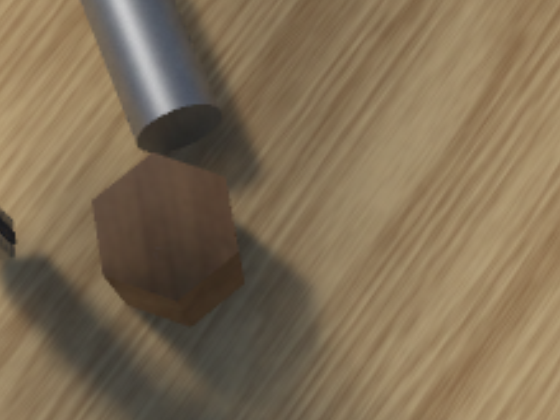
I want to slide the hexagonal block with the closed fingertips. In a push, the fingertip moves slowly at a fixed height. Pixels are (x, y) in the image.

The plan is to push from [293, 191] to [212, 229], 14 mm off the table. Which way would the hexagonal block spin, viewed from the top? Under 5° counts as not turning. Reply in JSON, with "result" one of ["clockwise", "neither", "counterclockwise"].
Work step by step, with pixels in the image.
In the image, it goes mostly left.
The center of mass is at [172, 244]. Projected to the push's height, it's at [174, 248].
The push's line passes through the center of mass.
Pushing left, through the center of mass, slides it with almost no turn.
Answer: {"result": "neither"}
